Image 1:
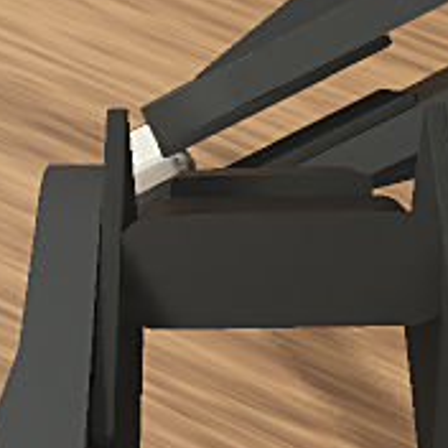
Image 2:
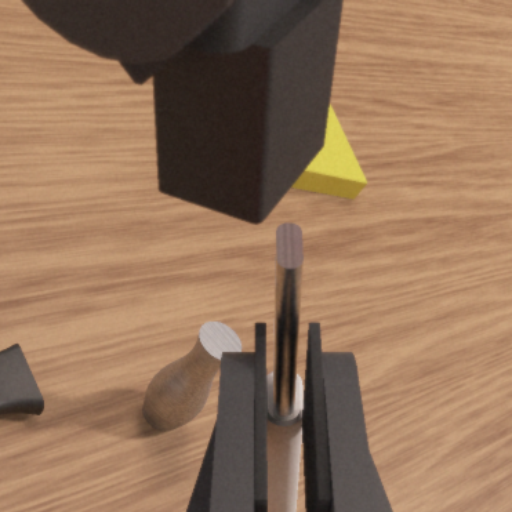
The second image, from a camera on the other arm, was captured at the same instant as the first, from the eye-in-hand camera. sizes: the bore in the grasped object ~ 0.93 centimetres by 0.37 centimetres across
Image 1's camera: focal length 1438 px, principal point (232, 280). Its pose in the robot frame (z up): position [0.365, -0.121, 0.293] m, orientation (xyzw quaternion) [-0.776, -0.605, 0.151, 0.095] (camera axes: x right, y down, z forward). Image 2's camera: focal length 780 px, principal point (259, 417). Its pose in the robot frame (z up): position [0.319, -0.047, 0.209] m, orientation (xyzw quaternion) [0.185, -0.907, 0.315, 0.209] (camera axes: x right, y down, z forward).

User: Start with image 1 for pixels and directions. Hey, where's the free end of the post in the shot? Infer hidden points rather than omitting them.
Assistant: (161, 199)
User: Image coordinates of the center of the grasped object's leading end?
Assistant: (265, 228)
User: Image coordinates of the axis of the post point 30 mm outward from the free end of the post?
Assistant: (173, 227)
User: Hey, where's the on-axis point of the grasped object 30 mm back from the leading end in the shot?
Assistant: (278, 257)
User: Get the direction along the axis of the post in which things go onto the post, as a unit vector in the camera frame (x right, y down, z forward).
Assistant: [-0.08, -0.14, 0.99]
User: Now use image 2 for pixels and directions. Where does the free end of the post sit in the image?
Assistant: (289, 245)
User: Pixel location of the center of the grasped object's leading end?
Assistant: (244, 168)
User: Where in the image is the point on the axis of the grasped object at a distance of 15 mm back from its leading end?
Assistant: (251, 25)
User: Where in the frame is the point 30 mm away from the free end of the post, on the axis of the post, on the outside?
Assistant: (298, 15)
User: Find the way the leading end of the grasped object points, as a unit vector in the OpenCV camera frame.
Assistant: [-0.06, 0.64, 0.77]
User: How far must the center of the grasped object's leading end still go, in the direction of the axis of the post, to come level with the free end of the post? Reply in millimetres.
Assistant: 17.6 mm
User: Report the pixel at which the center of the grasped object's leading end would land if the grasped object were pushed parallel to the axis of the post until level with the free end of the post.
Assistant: (246, 287)
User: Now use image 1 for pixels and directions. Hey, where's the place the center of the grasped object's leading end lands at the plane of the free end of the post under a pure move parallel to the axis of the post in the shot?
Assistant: (248, 211)
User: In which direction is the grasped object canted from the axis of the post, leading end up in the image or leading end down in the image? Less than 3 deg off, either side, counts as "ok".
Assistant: ok
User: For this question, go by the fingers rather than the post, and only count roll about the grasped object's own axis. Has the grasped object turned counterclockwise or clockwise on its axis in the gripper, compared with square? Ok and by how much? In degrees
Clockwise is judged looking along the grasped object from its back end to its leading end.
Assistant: 0 deg
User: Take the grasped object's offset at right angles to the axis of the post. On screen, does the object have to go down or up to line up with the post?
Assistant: Up
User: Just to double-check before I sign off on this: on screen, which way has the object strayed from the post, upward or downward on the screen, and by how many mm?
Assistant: Downward, 1.4 mm
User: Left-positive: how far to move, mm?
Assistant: 9.7 mm
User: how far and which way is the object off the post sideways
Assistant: 9.7 mm right
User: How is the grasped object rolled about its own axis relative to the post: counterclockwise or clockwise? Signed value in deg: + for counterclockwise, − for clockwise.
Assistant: -26
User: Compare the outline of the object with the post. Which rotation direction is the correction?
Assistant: Counterclockwise
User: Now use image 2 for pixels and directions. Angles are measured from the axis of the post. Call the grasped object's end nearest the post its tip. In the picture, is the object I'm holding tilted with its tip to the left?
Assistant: Yes
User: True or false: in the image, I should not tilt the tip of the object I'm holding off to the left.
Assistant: True
